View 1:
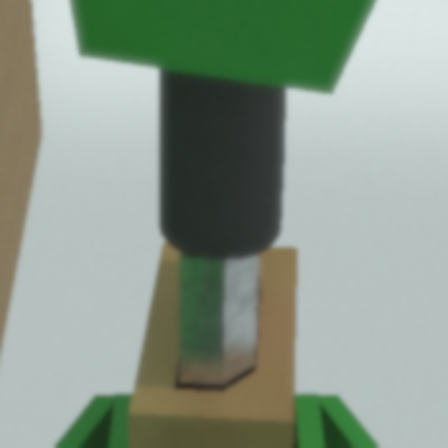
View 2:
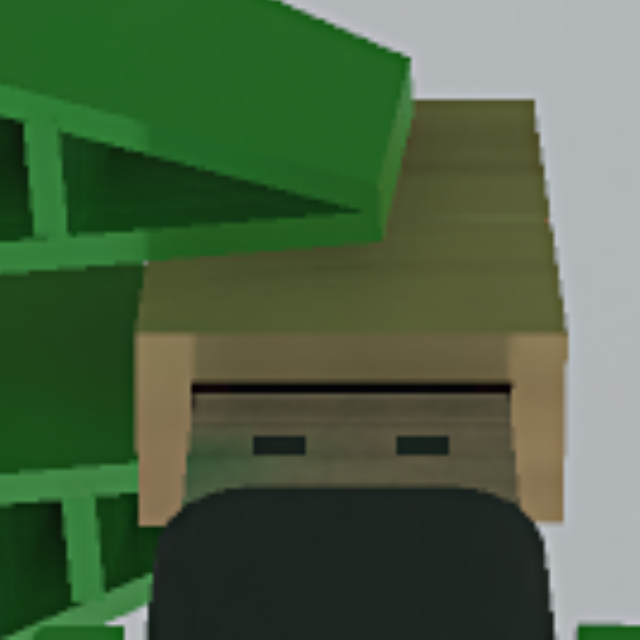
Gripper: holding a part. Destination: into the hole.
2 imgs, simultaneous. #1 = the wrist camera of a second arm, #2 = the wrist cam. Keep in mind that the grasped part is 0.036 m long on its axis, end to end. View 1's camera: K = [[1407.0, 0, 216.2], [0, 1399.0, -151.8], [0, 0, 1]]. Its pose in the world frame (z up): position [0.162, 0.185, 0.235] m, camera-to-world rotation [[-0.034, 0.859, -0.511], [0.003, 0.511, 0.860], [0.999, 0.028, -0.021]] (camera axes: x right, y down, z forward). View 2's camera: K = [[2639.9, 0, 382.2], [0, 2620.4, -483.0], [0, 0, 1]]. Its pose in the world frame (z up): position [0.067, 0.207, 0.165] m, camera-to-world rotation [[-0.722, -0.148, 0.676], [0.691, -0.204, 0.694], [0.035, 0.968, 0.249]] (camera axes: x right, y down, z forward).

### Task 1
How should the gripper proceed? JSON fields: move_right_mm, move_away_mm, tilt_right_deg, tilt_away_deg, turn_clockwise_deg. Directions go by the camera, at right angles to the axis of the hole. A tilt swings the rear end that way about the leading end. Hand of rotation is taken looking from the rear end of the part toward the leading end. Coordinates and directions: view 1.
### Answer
{"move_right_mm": -0.1, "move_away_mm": 0.0, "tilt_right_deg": 0, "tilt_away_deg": 0, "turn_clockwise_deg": 0}
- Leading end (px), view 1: (223, 320)
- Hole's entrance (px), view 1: (221, 322)
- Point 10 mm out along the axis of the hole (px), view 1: (223, 184)
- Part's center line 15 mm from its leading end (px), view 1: (226, 109)
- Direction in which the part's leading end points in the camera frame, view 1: [-0.01, 0.97, 0.26]
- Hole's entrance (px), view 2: (351, 430)
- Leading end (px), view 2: (351, 434)
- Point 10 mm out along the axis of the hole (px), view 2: (350, 569)
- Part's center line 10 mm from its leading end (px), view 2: (350, 574)
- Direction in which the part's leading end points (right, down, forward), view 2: [-0.01, -0.24, 0.97]
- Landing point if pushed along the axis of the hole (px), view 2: (351, 432)
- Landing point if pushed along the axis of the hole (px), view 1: (223, 322)
